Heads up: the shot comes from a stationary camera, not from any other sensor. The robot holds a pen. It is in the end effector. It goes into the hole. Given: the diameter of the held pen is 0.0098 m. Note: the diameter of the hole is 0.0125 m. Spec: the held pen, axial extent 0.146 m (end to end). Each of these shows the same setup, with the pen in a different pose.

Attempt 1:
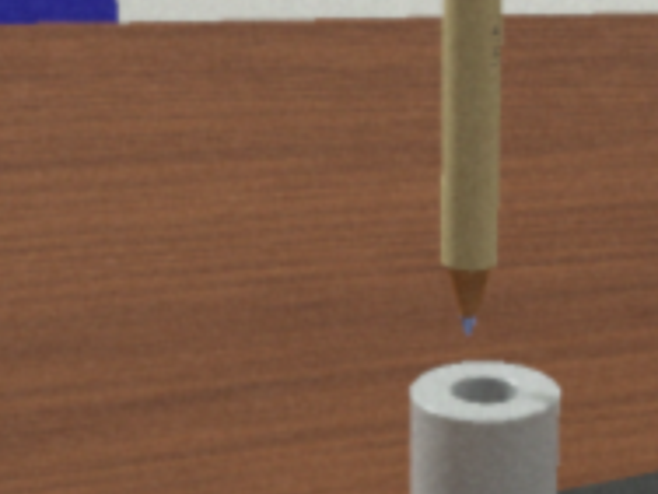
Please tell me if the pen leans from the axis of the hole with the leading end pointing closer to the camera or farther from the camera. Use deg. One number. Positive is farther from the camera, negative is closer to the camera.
1
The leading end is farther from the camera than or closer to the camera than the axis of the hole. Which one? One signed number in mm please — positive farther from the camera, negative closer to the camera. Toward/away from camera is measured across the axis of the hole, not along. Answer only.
2
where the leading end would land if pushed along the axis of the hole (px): (467, 383)
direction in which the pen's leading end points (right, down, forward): [-0.07, 0.91, 0.41]
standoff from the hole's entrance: 10 mm

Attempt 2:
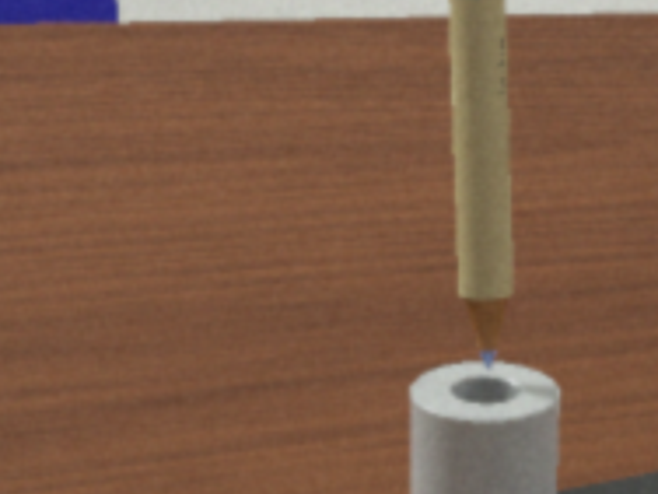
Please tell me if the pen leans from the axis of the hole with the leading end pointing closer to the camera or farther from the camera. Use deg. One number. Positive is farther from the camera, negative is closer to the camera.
-9
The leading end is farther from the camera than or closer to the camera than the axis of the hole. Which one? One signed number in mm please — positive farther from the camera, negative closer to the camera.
3
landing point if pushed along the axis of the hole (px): (488, 382)
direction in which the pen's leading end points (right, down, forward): [0.00, 0.97, 0.26]
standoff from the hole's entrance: 3 mm

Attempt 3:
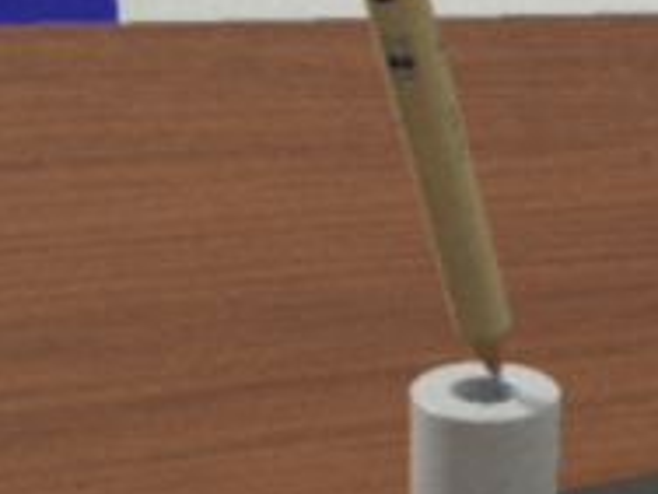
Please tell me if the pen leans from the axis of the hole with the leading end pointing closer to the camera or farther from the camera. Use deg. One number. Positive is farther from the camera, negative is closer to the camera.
18
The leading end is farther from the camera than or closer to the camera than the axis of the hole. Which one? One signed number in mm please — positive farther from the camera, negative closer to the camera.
-1
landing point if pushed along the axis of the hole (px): (498, 390)
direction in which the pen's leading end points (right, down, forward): [0.12, 0.74, 0.66]
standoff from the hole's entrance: 2 mm

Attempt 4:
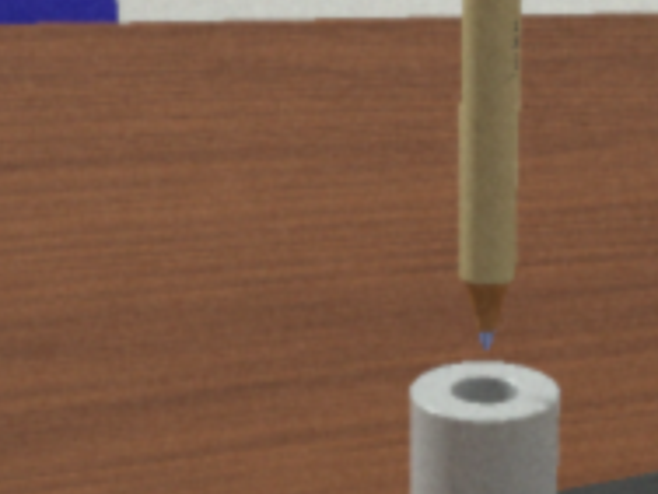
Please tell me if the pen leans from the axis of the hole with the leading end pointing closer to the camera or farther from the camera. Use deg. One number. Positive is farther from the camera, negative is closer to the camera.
0
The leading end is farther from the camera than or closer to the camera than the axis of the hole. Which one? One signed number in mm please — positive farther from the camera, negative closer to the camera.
0
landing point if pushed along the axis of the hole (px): (485, 389)
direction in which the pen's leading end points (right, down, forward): [-0.06, 0.92, 0.39]
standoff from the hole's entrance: 8 mm

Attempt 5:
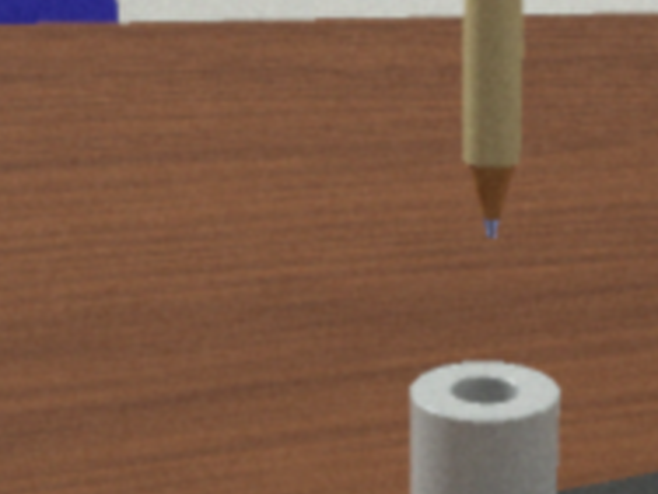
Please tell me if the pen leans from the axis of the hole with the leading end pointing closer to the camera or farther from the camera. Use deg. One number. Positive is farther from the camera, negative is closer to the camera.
0
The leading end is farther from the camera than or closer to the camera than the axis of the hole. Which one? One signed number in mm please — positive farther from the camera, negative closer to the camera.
0
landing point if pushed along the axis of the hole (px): (488, 389)
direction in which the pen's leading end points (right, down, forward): [-0.06, 0.92, 0.38]
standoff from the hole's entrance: 29 mm
